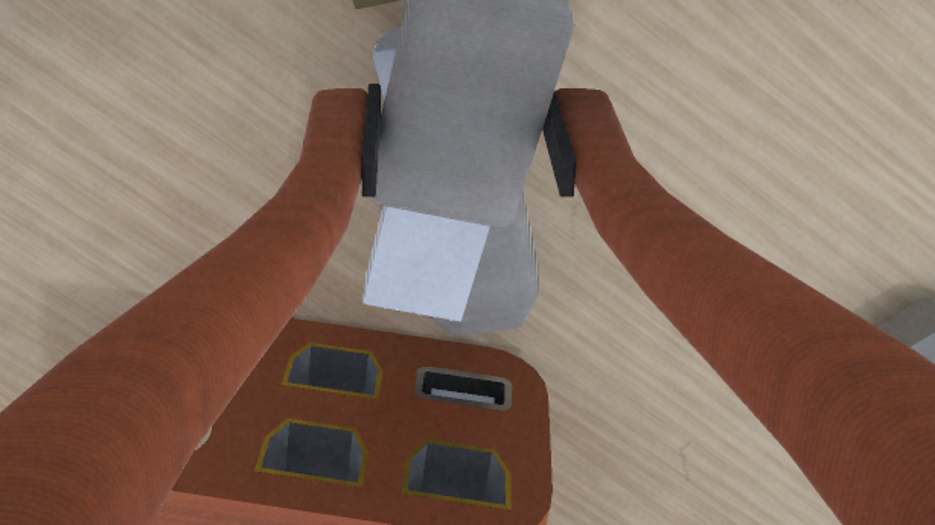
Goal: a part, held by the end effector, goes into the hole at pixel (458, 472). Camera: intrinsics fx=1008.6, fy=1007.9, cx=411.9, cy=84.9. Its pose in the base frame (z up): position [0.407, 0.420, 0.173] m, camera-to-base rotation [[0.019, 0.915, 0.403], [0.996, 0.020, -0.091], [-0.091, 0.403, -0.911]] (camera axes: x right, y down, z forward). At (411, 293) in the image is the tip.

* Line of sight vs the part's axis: 54 deg
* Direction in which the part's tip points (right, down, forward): [-0.22, 0.88, 0.41]
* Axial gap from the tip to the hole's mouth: 27 mm
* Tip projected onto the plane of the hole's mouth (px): (391, 447)
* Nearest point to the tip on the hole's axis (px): (484, 316)
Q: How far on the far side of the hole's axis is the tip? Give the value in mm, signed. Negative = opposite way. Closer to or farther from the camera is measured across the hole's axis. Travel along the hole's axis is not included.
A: 2
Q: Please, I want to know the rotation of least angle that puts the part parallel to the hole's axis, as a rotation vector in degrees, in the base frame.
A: [0, 0, 7]
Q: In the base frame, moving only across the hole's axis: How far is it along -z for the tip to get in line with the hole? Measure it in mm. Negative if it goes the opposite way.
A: -3
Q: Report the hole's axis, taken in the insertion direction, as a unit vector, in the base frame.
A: [0.99, -0.13, 0.00]
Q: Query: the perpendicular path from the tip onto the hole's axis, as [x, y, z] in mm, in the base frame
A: [1.2, 9.5, 2.7]
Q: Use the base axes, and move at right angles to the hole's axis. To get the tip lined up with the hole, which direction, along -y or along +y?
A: +y
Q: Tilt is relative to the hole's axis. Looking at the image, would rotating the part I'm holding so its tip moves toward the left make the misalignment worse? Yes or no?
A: Yes
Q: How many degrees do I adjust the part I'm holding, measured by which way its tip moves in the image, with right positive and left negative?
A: 7°
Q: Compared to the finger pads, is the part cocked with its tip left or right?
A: Left
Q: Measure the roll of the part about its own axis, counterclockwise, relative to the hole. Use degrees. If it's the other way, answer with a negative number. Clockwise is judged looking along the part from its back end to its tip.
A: 5
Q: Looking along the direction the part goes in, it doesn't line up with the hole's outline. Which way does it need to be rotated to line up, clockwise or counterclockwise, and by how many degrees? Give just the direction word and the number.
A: clockwise 5
